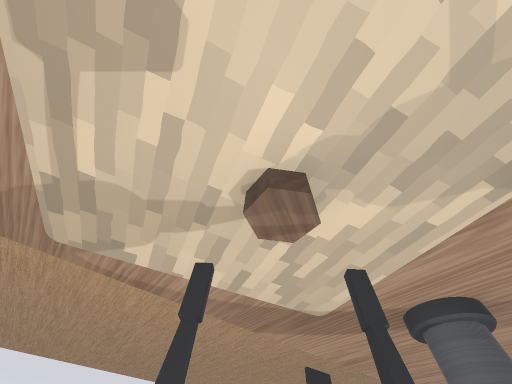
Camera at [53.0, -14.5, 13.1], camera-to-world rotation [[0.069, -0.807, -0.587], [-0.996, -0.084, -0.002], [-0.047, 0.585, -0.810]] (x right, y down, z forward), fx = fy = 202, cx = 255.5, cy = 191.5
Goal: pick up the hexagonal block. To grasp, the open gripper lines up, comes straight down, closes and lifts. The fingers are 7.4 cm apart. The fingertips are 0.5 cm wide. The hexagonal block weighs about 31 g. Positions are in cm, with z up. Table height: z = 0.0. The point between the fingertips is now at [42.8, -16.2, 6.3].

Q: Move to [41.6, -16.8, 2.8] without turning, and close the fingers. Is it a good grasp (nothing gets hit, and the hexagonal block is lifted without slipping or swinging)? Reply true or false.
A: false

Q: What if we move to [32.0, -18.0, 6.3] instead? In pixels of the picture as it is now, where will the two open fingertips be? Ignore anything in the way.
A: [240, 339] and [324, 344]

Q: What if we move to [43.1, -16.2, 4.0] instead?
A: [221, 234] and [335, 238]

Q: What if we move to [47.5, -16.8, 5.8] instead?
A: [224, 198] and [388, 203]

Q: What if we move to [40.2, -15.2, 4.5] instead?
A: [207, 265] and [310, 270]
